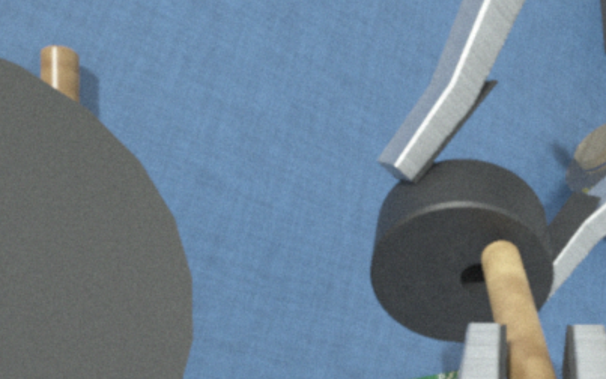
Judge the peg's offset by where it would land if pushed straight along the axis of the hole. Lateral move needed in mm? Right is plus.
-4.5 mm

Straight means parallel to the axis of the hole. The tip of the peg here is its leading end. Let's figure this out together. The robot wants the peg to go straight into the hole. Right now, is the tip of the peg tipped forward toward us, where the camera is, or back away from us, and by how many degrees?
Back away from us, 7.0 degrees.

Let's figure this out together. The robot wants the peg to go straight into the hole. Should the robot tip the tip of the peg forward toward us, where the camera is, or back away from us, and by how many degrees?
Forward toward us, 7.0 degrees.

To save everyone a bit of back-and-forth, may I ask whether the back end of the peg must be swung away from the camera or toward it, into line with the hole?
Away

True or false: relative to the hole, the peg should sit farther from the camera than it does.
True

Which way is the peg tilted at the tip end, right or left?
Left

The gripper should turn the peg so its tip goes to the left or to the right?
So the tip goes to the right.
